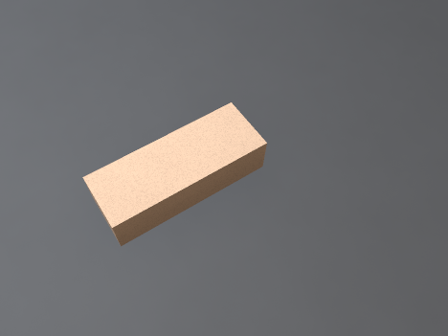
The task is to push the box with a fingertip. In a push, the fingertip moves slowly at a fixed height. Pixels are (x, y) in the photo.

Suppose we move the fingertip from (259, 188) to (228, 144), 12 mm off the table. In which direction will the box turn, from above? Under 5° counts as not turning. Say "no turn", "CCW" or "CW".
CCW
